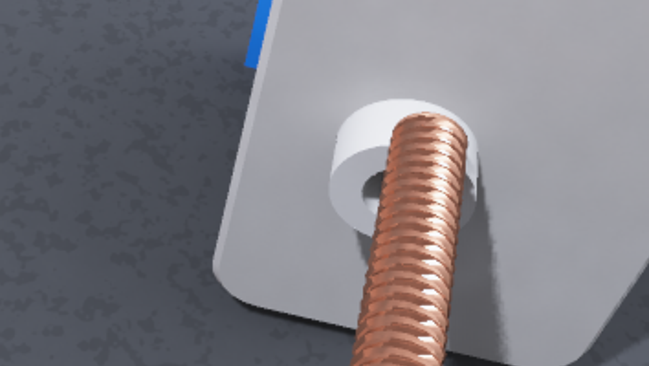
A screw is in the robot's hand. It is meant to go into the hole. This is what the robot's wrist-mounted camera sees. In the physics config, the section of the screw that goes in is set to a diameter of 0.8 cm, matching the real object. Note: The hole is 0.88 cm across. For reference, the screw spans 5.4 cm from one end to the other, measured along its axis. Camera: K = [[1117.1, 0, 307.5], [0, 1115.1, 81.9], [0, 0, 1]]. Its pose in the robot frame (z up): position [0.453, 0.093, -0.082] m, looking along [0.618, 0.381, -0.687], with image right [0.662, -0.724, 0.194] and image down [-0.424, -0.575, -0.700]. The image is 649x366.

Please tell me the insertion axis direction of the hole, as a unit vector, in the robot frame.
[0.82, 0.57, 0.00]
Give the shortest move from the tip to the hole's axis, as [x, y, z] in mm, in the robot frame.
[-0.2, 0.3, -10.0]
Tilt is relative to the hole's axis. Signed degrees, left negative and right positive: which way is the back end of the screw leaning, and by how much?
-2.5°
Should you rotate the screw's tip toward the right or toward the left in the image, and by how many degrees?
Toward the left, 2.5°
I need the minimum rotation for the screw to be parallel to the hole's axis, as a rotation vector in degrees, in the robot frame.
[0, 0, 3]
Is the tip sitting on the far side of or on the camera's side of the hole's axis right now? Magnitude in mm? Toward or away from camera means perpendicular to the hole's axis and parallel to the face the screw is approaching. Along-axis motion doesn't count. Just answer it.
Camera's side, 9.8 mm
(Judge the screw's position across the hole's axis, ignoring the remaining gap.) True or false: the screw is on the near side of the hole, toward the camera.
True
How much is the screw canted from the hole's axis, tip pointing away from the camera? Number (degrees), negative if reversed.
0.4
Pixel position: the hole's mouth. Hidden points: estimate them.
(401, 196)
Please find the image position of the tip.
(429, 137)
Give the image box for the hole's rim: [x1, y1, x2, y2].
[361, 168, 442, 222]
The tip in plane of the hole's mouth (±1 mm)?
Yes
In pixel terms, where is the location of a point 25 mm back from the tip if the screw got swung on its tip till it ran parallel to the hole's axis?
(413, 344)
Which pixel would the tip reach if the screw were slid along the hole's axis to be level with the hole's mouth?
(429, 135)
